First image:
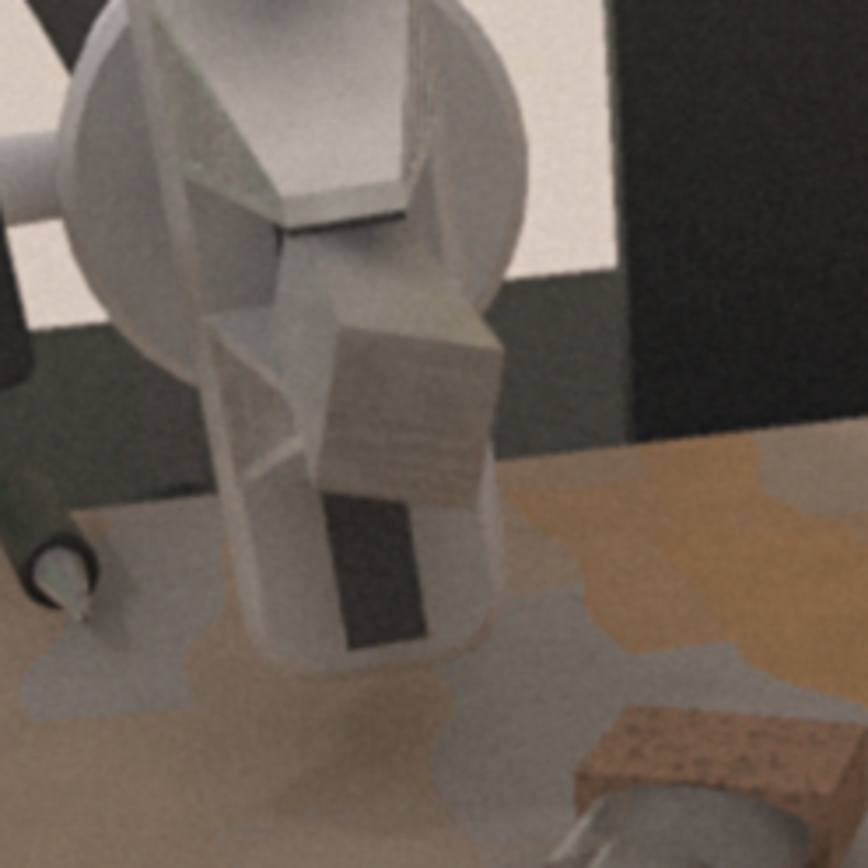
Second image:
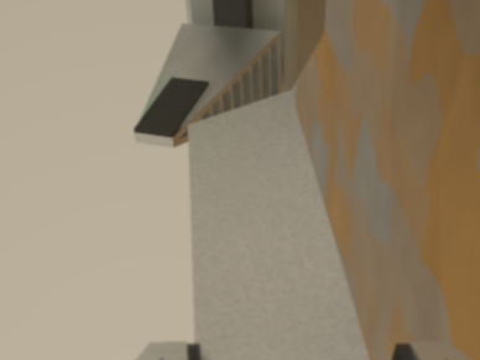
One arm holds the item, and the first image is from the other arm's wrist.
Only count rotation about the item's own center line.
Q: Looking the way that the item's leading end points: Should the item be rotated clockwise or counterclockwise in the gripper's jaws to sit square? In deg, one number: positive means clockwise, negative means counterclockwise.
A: 18
